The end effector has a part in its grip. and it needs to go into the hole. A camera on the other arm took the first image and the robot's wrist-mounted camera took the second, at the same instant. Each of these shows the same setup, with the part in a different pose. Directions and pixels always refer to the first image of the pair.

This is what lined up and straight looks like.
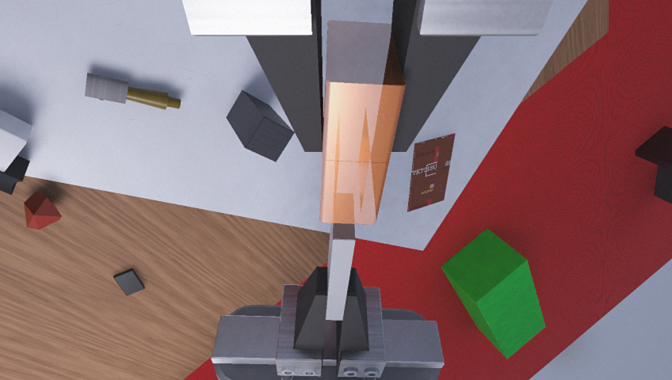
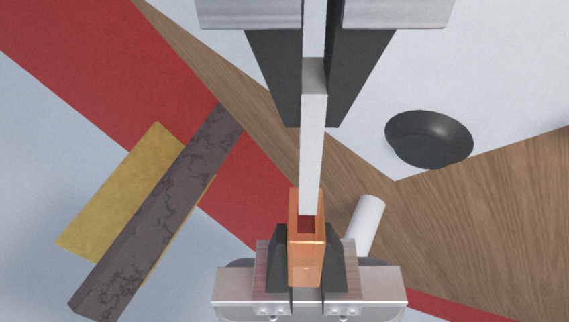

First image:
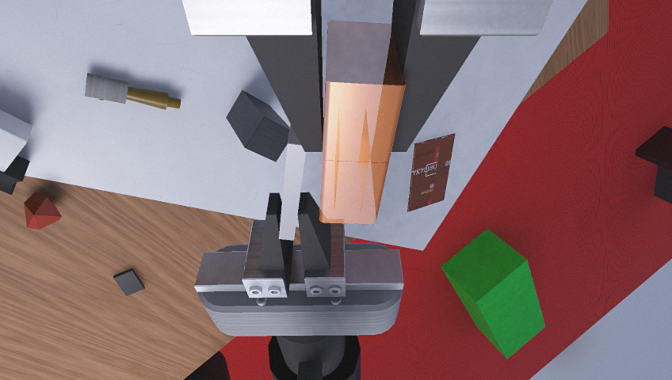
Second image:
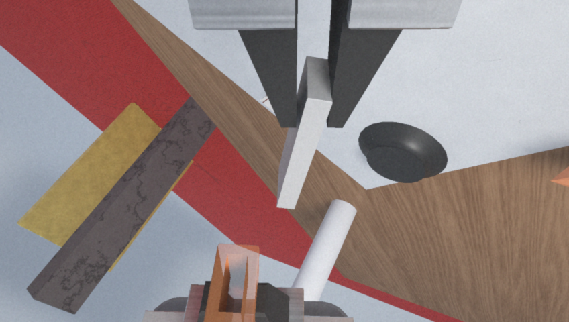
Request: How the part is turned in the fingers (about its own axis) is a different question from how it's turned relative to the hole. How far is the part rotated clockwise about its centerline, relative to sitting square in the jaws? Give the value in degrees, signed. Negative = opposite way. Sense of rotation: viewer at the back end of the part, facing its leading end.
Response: 0

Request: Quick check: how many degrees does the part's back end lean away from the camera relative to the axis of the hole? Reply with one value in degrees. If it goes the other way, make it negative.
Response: -2
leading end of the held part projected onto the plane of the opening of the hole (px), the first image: [298, 112]

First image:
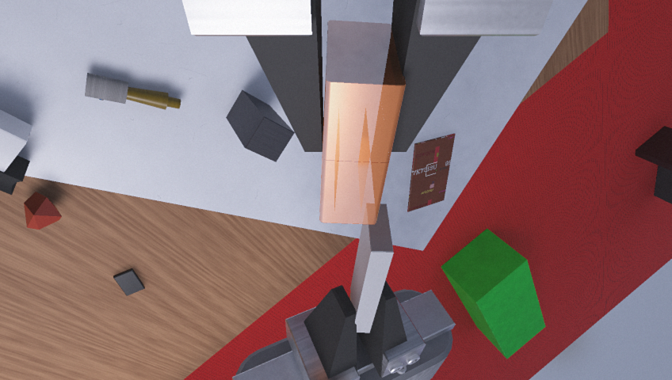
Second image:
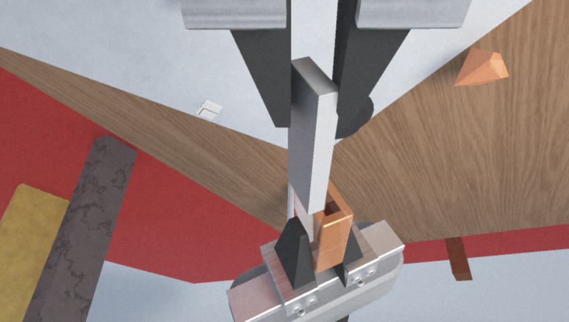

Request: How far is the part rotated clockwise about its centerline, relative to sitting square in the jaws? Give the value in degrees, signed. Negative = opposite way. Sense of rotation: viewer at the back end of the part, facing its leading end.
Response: -25

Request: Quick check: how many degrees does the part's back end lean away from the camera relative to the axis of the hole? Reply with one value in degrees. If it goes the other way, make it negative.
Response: -1
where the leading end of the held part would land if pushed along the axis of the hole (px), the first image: [385, 199]

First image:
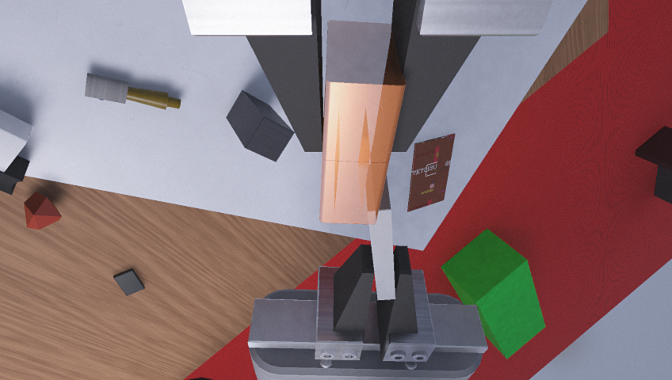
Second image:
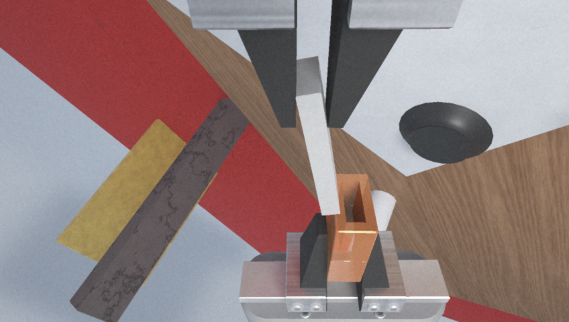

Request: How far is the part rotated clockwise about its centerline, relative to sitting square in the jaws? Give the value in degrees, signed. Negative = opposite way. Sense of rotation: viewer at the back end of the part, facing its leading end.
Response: 0

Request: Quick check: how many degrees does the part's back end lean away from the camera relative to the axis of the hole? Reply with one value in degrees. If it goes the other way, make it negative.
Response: 3
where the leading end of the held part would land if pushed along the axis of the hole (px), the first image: [377, 183]
